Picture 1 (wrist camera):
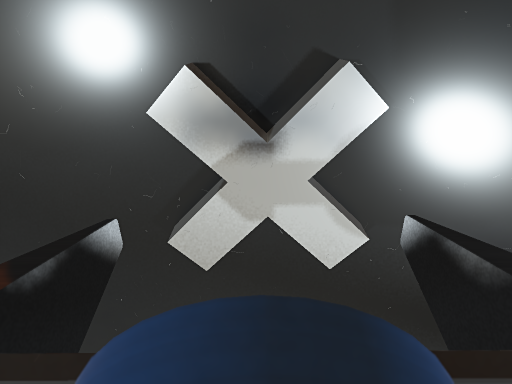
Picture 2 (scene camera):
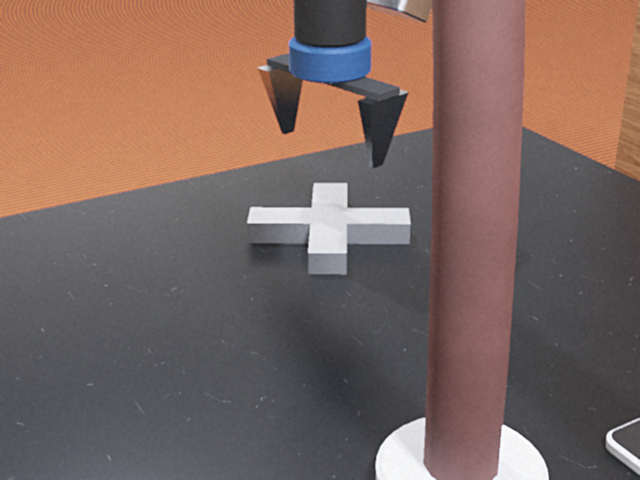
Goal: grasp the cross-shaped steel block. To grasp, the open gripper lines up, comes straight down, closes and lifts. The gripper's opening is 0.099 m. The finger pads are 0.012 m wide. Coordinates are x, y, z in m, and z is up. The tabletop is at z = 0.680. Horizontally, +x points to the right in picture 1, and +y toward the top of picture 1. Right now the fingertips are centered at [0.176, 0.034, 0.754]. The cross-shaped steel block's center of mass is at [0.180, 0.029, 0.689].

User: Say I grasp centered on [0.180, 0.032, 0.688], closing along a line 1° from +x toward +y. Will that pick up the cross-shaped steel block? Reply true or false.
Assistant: true
